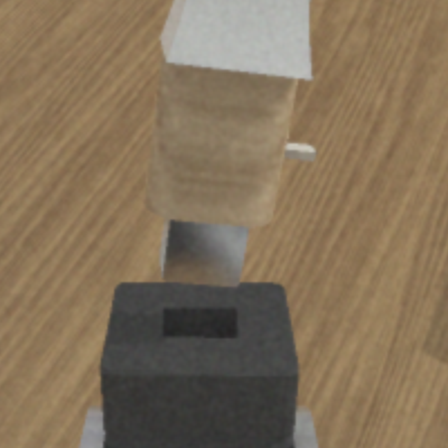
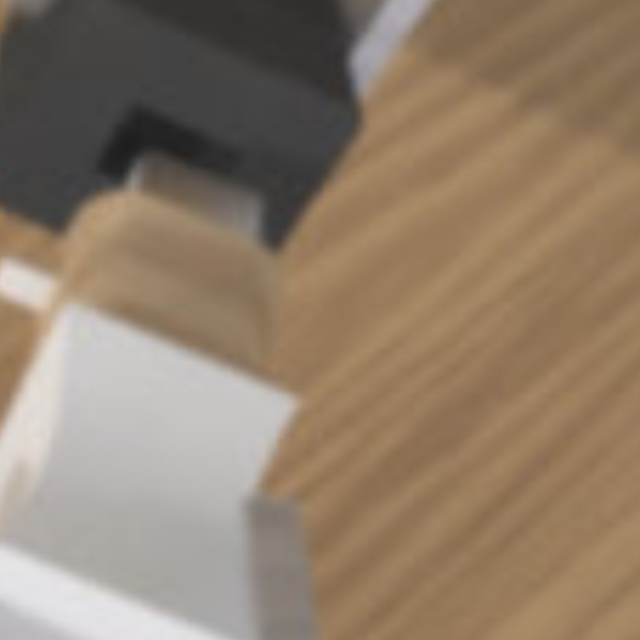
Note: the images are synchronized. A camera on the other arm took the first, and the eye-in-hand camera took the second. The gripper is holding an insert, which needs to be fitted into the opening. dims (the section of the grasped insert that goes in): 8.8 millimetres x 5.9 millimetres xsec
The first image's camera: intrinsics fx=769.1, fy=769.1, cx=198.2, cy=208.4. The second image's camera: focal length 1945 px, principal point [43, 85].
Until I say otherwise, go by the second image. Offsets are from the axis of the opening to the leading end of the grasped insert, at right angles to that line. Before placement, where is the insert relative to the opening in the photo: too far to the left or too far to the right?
It's too far to the right.
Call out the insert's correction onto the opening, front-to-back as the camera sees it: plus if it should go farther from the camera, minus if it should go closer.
+1.5 mm
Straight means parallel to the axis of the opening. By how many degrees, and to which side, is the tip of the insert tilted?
9° to the right
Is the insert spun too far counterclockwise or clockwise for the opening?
Counterclockwise
